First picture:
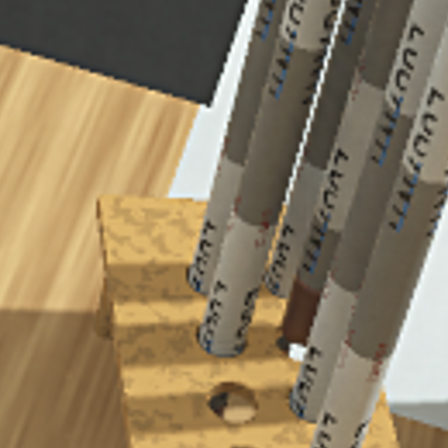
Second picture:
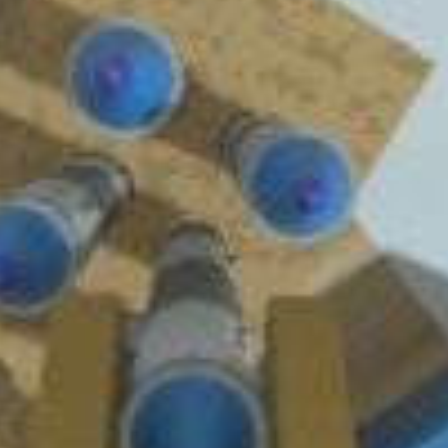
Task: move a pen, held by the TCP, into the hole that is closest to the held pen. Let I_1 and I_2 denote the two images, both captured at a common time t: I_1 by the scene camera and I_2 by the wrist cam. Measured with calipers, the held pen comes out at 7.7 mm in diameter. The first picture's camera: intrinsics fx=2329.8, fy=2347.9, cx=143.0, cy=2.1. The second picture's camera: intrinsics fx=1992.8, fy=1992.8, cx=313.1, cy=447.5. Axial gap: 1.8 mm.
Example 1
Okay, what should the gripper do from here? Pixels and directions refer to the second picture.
It's lined up and straight, so slide it straight in.
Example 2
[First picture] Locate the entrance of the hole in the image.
(300, 340)
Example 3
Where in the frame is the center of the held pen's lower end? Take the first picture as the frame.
(301, 333)
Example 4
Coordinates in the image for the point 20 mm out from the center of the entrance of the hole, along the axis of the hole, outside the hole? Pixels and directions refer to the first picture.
(326, 255)
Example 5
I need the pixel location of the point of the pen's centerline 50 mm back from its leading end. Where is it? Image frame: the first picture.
(371, 110)
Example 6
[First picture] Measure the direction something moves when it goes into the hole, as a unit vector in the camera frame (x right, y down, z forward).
[-0.17, 0.77, 0.62]
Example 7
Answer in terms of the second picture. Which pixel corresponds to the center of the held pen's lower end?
(194, 251)
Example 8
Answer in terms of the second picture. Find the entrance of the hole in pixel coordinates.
(196, 250)
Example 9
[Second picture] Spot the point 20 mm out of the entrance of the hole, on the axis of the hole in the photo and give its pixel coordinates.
(196, 264)
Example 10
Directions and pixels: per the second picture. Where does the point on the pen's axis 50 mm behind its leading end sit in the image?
(194, 294)
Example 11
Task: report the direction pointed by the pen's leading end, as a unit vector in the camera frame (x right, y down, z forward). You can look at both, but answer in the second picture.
[-0.06, -0.17, 0.98]
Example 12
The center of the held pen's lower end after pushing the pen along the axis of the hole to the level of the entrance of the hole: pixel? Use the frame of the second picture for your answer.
(194, 250)
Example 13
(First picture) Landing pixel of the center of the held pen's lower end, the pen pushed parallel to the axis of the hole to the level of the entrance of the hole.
(299, 340)
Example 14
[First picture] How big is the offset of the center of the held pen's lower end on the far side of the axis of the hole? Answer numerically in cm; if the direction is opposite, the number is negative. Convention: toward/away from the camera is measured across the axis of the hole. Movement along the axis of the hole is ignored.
0.0
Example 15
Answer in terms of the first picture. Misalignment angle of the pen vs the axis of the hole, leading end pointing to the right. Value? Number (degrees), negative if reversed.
0
